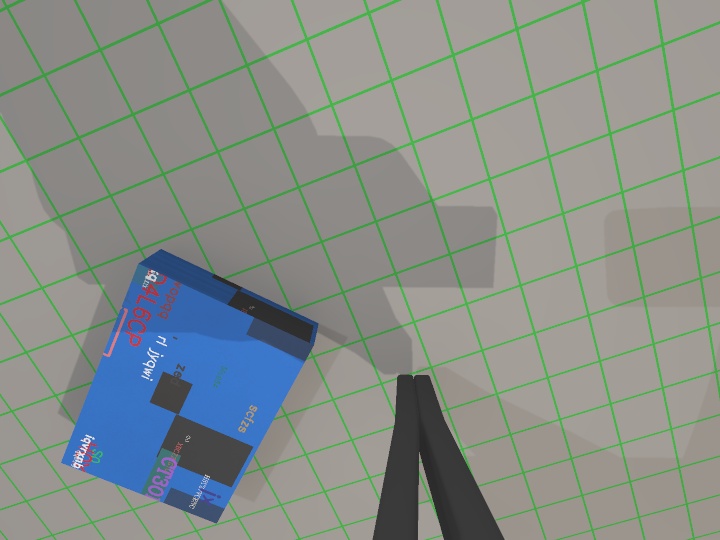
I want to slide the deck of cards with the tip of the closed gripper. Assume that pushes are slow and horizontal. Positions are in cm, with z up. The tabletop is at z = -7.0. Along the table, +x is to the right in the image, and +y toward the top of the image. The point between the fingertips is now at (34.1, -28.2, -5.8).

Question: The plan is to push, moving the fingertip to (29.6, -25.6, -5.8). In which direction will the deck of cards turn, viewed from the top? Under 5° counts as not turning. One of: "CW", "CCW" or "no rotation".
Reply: CCW

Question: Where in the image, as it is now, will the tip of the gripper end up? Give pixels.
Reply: (277, 321)

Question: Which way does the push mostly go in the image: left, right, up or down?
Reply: left

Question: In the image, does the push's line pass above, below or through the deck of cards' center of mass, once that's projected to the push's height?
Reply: Above it
